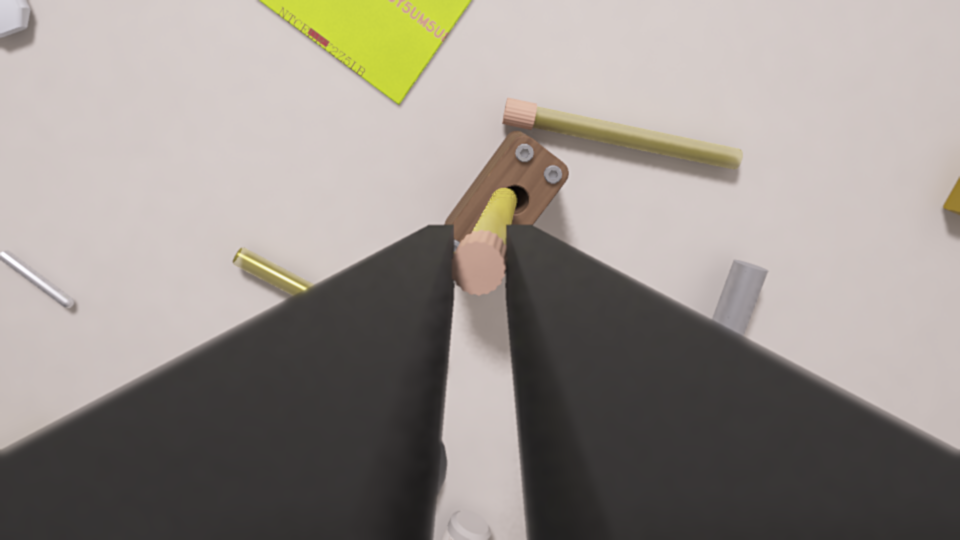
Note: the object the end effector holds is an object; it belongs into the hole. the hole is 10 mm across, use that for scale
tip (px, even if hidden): (503, 200)
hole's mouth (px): (515, 200)
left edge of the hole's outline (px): (500, 200)
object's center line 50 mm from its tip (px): (494, 225)
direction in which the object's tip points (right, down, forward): [0.09, -0.24, 0.97]

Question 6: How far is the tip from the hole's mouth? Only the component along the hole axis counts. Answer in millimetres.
Can't tell exactly when looking along the axis: probably 0 to 21 mm. A look from the side would settle it.
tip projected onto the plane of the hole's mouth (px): (502, 196)

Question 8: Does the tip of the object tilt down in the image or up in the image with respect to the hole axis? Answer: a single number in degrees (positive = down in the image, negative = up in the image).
0.3

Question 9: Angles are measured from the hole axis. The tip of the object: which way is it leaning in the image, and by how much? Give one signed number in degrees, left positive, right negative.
-5.0°

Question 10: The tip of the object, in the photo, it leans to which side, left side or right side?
right

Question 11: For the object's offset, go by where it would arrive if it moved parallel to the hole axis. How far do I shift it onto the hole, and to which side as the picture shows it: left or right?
4 mm to the right

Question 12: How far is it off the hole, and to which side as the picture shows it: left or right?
4 mm to the left

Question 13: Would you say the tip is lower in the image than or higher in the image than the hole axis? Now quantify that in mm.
higher, 1 mm
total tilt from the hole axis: 5.0 deg
